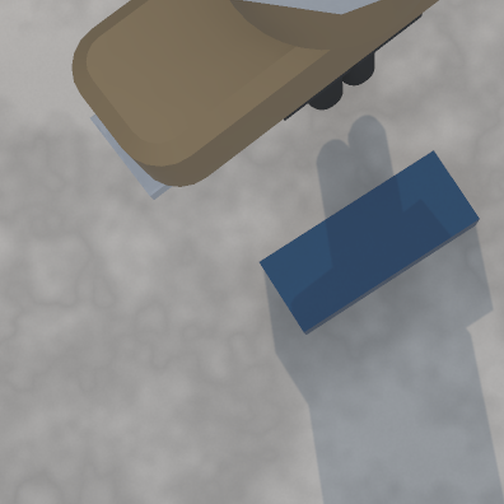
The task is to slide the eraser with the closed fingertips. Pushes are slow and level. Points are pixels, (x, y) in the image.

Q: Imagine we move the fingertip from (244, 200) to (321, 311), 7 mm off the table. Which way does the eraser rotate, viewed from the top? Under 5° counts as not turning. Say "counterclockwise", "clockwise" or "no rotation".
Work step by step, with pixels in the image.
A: In the image, it goes mostly down.
The center of mass is at (369, 243).
The push's line passes left of the center of mass.
Pushing down, left of the center of mass, turns it counterclockwise.
Answer: counterclockwise
